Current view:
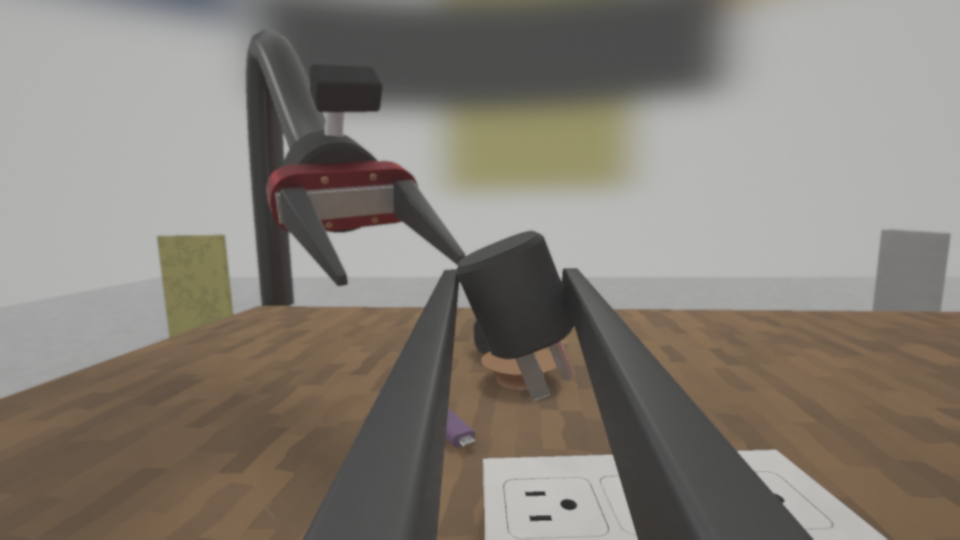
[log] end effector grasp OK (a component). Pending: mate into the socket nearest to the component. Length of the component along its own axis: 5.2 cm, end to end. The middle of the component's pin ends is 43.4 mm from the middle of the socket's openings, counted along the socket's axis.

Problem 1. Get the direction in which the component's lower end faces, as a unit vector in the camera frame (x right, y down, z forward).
[0.38, 0.91, 0.18]
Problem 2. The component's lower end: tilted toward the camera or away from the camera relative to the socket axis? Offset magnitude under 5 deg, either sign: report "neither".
away
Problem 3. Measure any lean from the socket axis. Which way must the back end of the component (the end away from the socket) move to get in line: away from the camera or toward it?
Away from the camera
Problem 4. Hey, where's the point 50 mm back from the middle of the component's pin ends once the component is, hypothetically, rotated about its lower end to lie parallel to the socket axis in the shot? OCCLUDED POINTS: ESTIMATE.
(553, 241)
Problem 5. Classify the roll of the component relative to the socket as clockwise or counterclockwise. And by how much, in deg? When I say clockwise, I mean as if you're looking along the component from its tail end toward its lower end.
clockwise, 1 deg
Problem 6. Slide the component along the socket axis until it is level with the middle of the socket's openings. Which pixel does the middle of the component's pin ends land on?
(552, 495)
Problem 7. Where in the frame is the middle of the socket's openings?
(552, 504)
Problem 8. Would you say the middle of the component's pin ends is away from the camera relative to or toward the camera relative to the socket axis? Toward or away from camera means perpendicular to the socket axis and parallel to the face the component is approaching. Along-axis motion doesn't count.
away
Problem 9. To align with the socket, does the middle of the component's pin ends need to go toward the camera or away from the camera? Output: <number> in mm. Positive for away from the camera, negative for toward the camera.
-5
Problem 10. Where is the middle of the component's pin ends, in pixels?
(552, 383)
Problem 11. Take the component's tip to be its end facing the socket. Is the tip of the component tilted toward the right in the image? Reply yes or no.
yes
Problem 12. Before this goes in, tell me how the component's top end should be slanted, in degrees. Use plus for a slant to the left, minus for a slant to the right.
-21°
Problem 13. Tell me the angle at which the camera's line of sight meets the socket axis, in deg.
53 deg
